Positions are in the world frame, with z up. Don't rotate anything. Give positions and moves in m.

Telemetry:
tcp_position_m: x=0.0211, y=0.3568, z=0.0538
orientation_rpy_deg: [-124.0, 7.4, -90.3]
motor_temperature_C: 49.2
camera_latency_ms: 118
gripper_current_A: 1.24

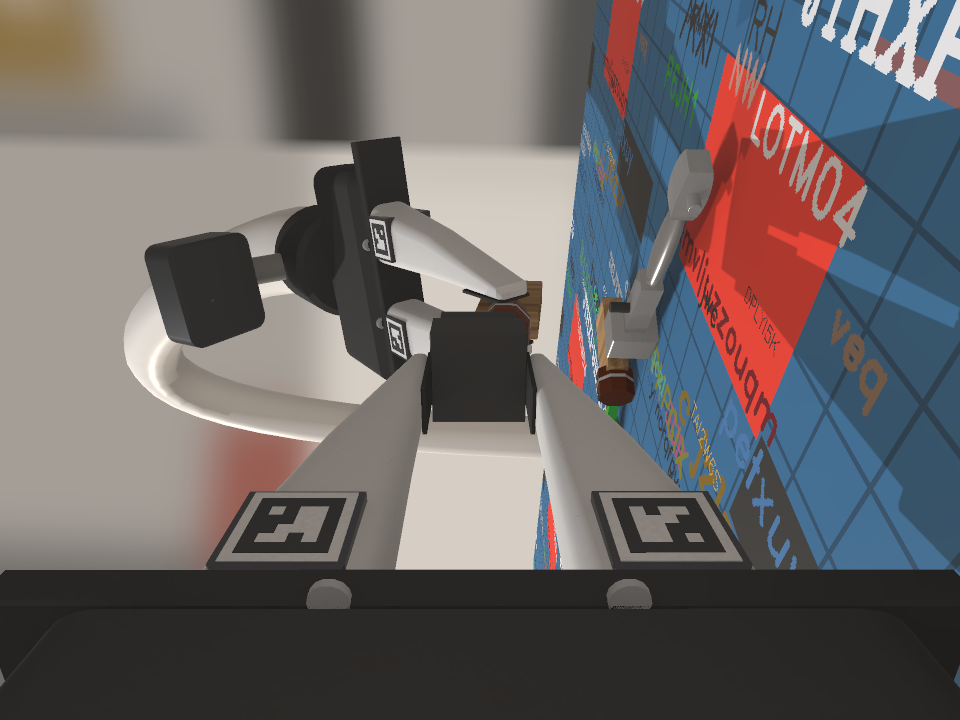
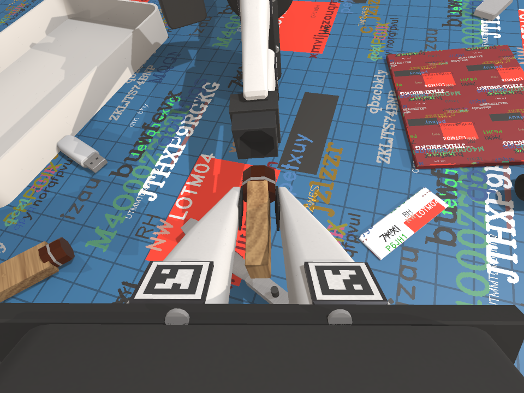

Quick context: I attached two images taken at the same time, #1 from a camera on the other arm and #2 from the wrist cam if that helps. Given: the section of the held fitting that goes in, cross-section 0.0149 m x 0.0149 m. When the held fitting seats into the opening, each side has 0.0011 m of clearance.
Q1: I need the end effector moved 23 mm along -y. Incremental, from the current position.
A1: x=0.0000, y=-0.0230, z=0.0000
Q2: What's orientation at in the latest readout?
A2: [-124.0, 7.4, -90.3]
